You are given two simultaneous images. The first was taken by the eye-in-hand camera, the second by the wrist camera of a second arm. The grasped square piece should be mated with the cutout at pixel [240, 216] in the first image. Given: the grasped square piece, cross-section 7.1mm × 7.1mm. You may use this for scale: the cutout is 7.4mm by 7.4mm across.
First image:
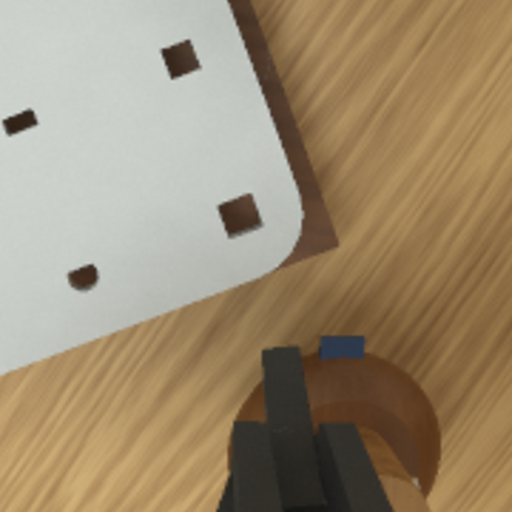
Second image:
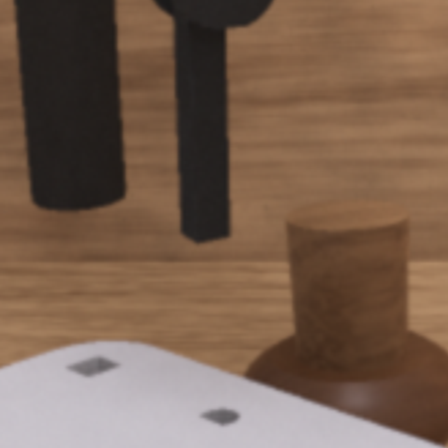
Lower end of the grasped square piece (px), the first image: (281, 365)
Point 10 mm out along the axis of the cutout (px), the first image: (245, 225)
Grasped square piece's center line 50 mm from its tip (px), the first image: (295, 480)
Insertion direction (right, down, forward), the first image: [-0.02, -0.25, 0.97]
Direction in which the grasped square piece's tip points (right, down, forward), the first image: [0.07, -0.26, 0.96]
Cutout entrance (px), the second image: (93, 366)
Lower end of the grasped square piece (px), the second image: (205, 235)
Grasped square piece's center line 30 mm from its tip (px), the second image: (200, 71)
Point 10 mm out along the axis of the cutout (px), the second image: (87, 312)
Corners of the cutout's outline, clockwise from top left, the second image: (63, 367), (98, 355), (122, 365), (88, 377)
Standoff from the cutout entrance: 1.84 cm
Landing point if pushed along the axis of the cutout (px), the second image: (212, 330)
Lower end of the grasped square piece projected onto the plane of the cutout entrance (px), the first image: (270, 336)

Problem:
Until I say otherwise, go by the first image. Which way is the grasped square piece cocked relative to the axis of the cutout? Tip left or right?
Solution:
Right

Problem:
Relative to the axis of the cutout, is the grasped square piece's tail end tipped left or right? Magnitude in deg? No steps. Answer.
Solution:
Left, 5°

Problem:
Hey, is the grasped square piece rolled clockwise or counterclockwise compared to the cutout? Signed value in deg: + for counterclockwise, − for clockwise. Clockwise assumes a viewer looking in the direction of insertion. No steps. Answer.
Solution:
-14

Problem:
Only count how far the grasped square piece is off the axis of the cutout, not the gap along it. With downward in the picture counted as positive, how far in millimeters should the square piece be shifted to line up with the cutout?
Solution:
-24.7 mm

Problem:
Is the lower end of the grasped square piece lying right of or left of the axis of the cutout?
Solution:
Right

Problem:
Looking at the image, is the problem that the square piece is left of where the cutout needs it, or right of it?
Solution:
It's right of it.

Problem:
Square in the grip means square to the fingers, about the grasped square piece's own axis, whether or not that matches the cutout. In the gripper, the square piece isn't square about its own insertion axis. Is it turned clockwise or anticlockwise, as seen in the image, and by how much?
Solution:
anticlockwise, 7°

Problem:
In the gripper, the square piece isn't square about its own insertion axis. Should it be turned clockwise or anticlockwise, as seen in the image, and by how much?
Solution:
clockwise, 7°

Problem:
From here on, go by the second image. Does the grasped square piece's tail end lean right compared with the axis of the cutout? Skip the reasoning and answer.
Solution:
Yes

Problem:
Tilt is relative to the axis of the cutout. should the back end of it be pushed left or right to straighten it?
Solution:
left
